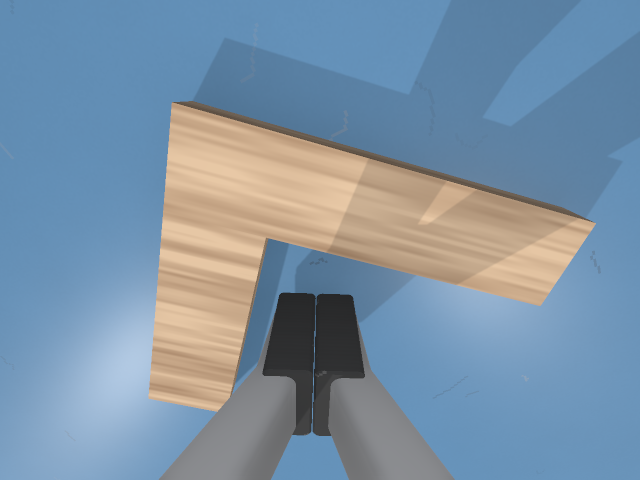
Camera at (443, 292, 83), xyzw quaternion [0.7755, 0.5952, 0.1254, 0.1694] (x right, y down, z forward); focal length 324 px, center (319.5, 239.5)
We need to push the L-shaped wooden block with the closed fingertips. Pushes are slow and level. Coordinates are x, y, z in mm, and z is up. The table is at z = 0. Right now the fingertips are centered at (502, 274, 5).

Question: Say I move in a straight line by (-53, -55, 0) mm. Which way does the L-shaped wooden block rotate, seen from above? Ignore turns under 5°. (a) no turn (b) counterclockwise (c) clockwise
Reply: c

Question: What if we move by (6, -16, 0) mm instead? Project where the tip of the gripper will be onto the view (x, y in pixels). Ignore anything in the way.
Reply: (271, 347)

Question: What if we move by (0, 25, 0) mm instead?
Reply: (397, 303)

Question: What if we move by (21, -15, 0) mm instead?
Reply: (286, 379)
